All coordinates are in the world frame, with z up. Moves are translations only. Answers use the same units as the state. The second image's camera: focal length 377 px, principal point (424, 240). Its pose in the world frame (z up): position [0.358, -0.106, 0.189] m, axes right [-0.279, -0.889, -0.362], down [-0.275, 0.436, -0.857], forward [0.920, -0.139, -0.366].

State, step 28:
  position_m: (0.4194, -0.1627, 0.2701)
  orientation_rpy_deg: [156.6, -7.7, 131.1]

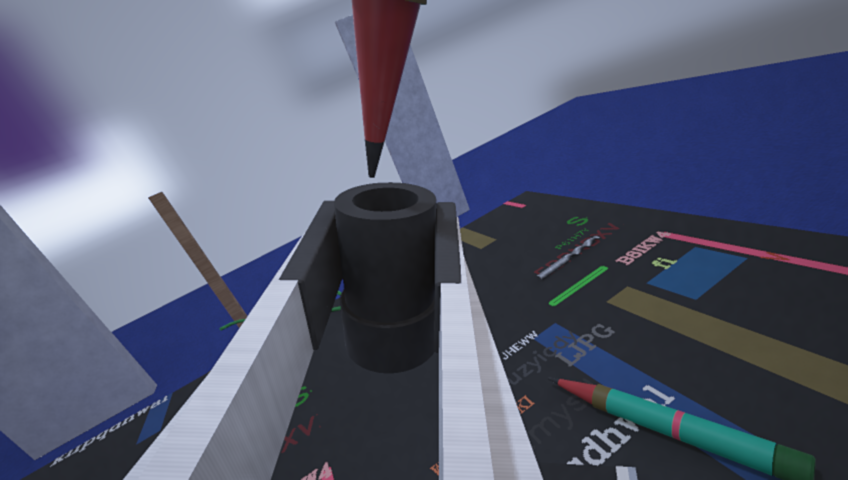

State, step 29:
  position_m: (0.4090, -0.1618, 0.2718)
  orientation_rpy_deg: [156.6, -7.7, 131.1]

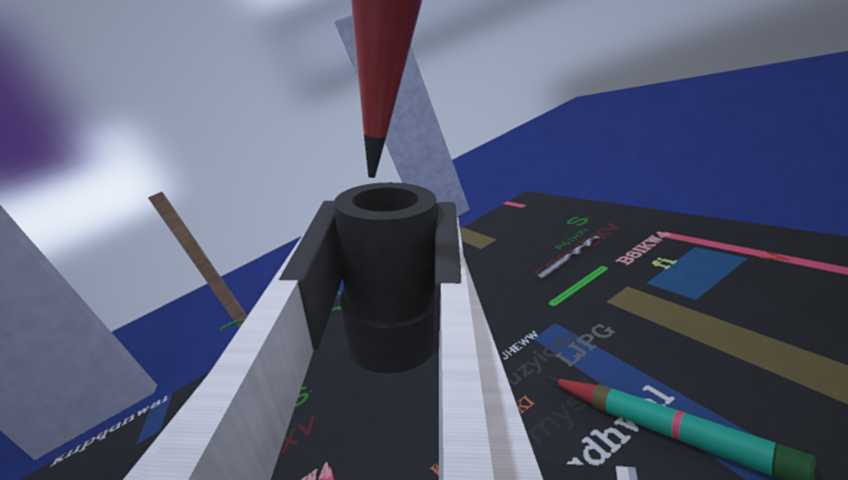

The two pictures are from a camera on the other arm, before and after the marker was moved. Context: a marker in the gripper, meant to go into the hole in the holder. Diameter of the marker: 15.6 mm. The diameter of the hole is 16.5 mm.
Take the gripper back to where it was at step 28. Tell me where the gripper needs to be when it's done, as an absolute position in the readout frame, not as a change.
(0.4194, -0.1627, 0.2701)
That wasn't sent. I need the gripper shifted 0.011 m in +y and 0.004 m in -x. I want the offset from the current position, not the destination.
(-0.0040, 0.0110, 0.0000)
